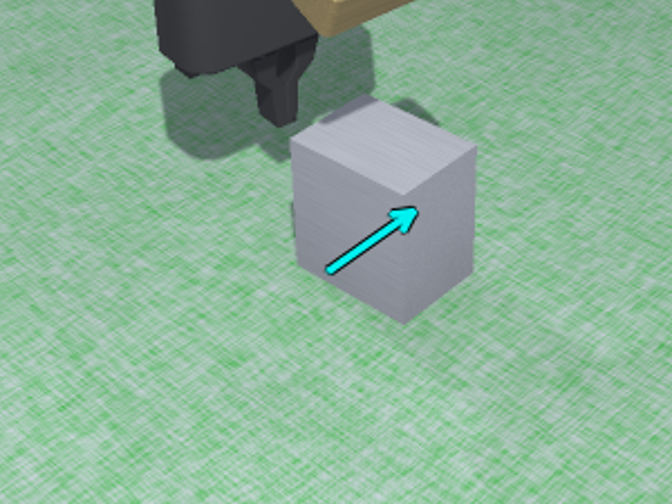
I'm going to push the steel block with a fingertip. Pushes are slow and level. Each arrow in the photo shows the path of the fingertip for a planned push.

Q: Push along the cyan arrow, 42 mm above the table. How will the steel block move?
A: It slides, and turns counterclockwise by about 40° (seen from above).
